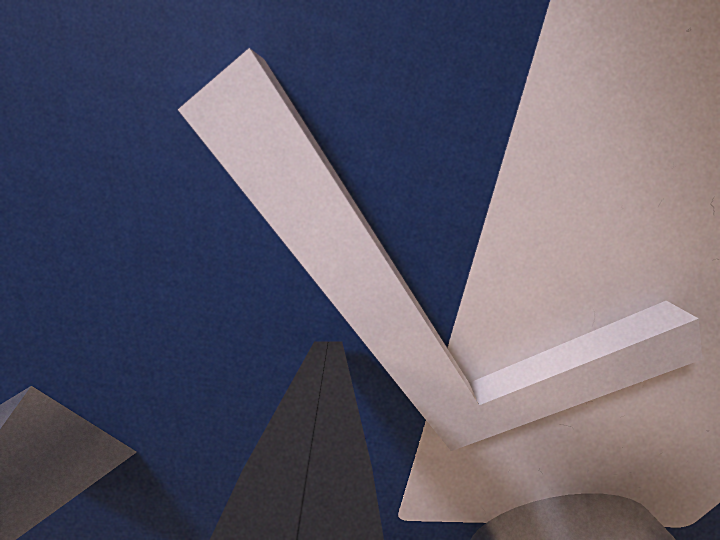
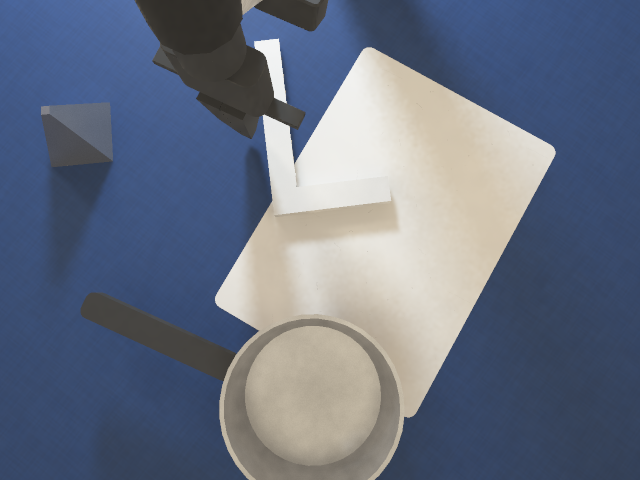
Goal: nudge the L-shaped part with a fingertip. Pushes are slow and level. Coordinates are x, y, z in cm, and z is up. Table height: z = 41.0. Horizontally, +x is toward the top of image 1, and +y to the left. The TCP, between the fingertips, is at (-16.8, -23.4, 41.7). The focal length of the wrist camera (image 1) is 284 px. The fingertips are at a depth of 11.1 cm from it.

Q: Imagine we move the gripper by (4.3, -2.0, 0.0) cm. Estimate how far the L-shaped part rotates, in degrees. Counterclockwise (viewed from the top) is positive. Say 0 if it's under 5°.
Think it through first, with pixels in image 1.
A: The push goes from (328, 347) to (384, 244).
In image 1, it goes mostly up.
The center of mass is at (454, 333).
The push's line passes left of the center of mass.
Pushing up, left of the center of mass, turns it clockwise.
Answer: -19

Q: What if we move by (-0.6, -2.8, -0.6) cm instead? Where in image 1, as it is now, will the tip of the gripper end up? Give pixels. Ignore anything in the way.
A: (396, 348)

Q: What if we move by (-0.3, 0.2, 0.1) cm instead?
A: (324, 355)
